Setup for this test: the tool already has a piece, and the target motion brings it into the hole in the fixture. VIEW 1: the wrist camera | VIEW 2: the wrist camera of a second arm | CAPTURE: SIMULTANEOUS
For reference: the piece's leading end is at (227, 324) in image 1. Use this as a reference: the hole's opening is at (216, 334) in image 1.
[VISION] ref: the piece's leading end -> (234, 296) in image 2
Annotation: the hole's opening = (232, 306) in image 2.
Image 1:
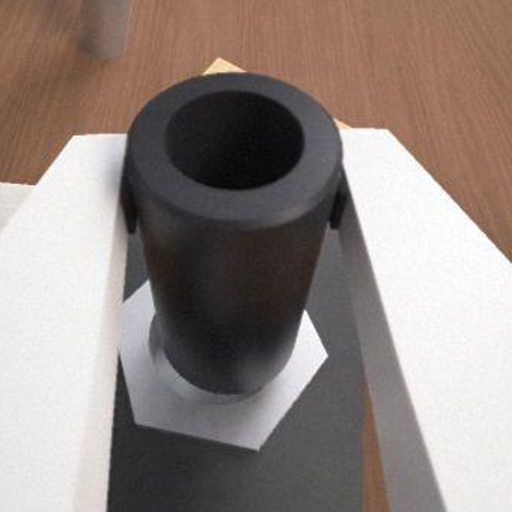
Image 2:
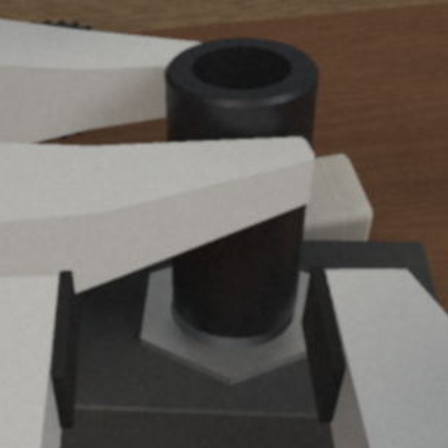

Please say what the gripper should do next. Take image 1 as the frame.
Shift the piece 0.25 cm left. Then slide it straight in.
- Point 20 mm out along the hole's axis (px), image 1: (216, 291)
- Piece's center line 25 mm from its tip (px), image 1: (229, 264)
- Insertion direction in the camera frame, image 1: [0.01, 0.67, 0.75]
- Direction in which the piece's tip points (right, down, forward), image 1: [0.01, 0.67, 0.75]
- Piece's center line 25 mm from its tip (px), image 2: (237, 210)
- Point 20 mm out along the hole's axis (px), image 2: (234, 242)
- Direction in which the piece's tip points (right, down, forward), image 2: [0.04, 0.74, 0.67]
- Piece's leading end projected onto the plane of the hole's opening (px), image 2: (233, 313)
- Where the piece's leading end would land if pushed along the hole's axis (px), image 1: (227, 334)
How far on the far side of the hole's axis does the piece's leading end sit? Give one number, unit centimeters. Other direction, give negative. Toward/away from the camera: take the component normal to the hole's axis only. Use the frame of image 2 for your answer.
-0.25
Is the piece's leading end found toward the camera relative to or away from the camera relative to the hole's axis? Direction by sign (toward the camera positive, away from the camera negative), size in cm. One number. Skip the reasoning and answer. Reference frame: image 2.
0.25
